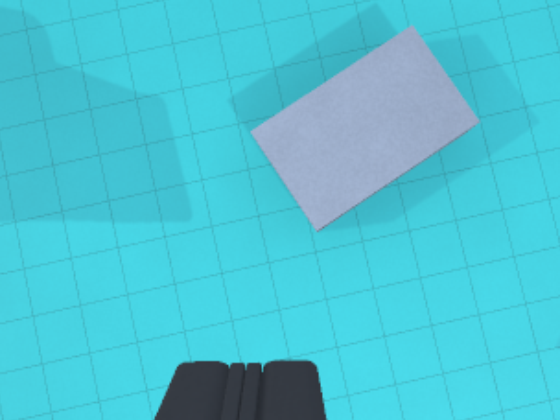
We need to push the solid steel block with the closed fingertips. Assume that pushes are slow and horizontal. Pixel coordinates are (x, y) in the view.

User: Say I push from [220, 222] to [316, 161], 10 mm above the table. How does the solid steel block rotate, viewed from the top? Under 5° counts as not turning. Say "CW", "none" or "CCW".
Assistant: none
